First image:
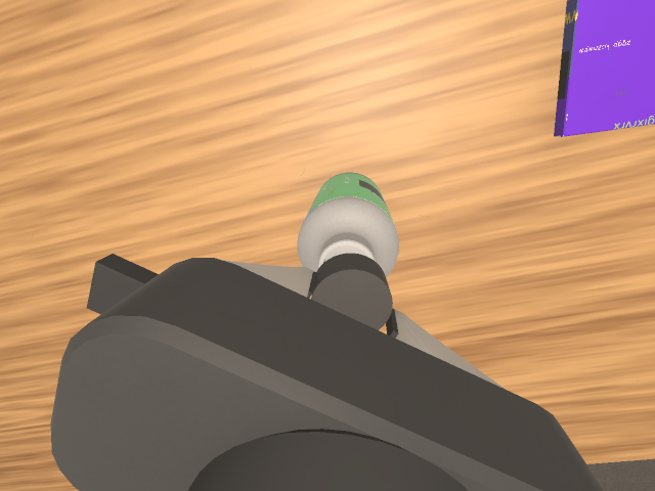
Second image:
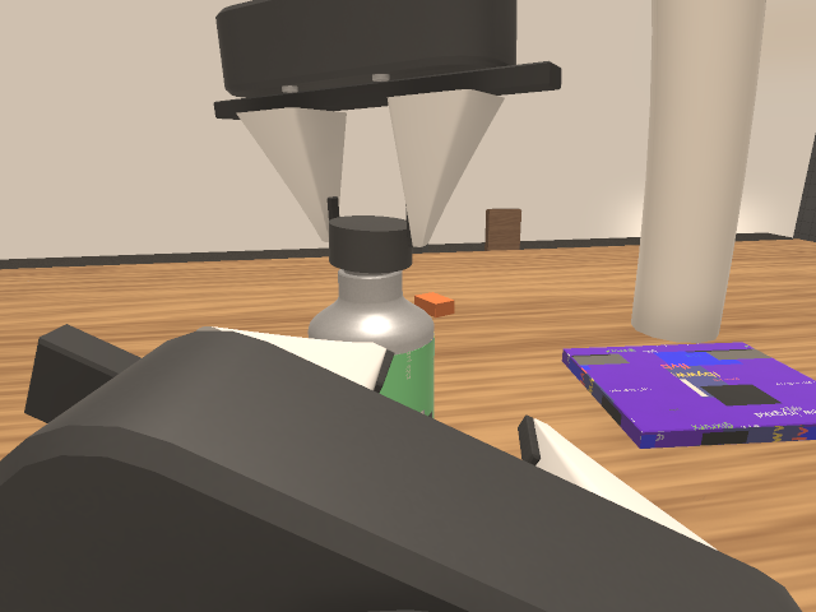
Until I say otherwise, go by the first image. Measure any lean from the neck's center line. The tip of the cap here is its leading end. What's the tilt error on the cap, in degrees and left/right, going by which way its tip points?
3° left
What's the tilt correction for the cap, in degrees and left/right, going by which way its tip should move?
3° right
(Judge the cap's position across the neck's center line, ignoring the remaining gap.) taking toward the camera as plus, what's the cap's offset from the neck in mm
-6 mm
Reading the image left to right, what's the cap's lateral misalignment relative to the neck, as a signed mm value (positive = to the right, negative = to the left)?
+1 mm
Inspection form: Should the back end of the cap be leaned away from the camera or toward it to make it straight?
The back end should be leaned 2° toward the camera.
